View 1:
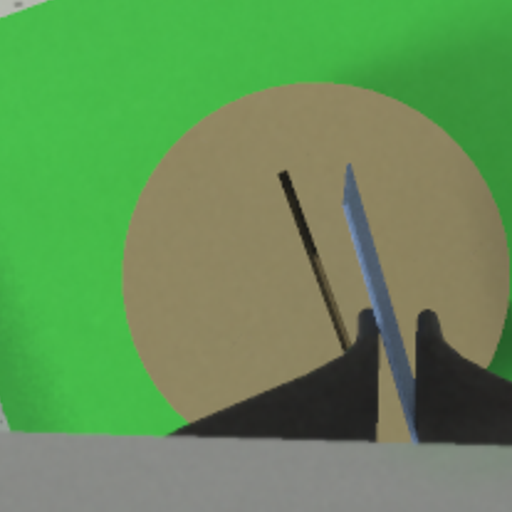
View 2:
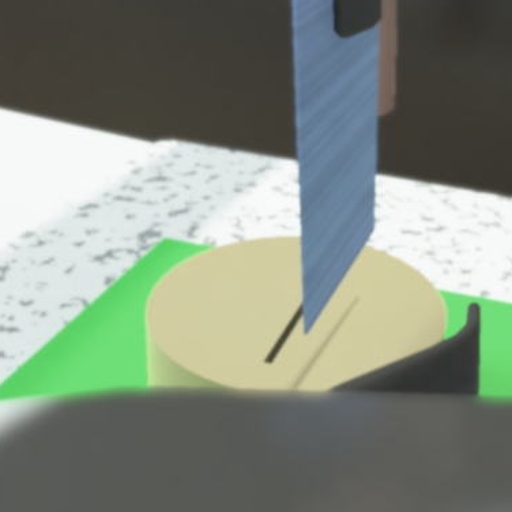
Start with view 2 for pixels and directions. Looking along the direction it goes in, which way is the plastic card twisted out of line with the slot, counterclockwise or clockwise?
It's twisted 4° clockwise out of line.
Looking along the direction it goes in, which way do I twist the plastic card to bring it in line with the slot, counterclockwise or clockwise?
Twist it 4° counterclockwise.
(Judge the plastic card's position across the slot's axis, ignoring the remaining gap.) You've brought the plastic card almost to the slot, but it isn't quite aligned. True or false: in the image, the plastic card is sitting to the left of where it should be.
False
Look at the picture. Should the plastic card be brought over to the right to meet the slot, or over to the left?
left
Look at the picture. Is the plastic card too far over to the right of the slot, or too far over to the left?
right
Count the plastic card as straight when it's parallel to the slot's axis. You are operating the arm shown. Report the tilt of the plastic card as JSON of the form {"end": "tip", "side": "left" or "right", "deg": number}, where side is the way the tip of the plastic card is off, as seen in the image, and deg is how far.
{"end": "tip", "side": "right", "deg": 4}
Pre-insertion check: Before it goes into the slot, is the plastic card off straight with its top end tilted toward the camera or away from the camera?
Its top end is tilted 4° toward the camera.
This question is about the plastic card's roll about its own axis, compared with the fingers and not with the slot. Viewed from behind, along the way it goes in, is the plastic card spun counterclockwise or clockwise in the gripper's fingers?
counterclockwise
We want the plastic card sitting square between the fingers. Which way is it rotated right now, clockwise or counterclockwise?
Right now it's rotated counterclockwise, by 17°.
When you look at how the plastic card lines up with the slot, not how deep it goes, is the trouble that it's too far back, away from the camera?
No
